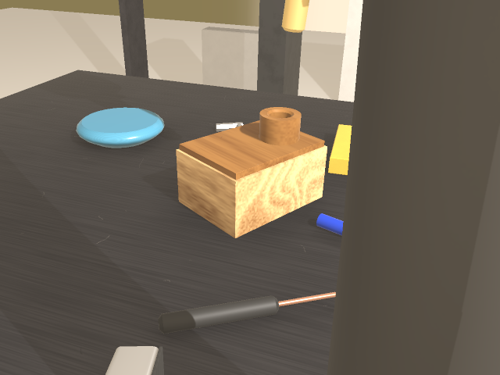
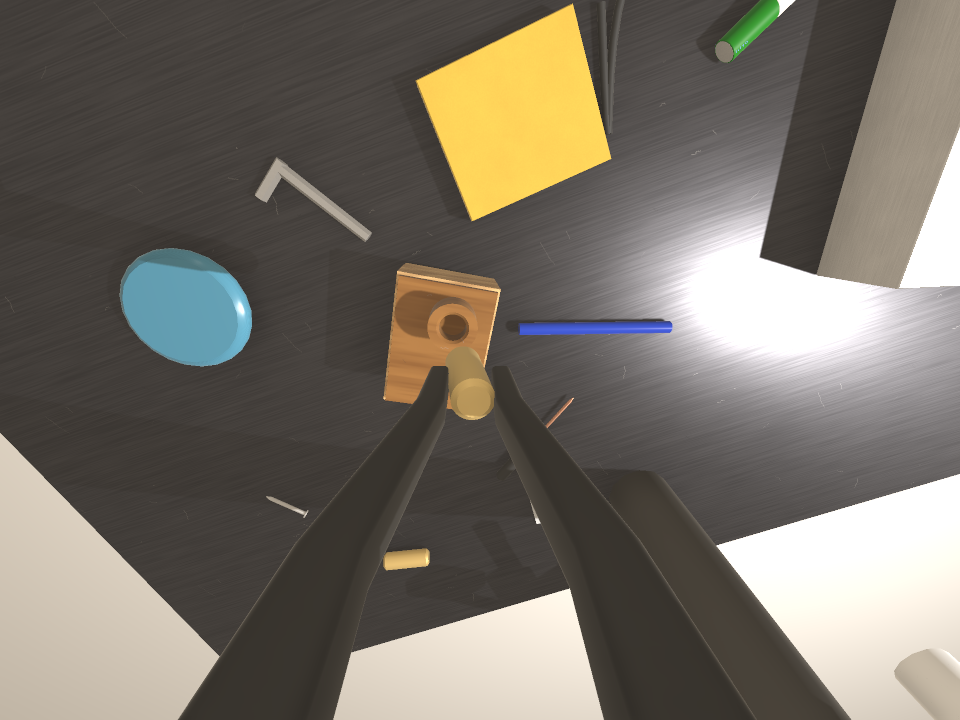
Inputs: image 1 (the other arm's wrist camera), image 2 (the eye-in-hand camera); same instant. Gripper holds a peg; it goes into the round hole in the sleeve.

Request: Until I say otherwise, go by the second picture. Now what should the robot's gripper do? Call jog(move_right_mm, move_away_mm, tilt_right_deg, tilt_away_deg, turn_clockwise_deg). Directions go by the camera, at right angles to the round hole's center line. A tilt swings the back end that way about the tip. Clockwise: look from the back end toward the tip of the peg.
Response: jog(-4.8, 1.9, -4, 3, 0)
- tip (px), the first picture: [292, 30]
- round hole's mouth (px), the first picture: [280, 113]
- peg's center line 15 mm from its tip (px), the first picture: [296, 6]
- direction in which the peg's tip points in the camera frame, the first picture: [-0.11, 0.88, 0.46]
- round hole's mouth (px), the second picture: [452, 328]
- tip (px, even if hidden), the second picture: [462, 361]
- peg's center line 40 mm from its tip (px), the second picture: [473, 399]
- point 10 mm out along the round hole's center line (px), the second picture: [452, 333]
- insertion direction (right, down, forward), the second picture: [-0.06, -0.36, 0.93]
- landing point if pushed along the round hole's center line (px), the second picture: [460, 325]
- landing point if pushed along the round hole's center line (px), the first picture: [287, 114]
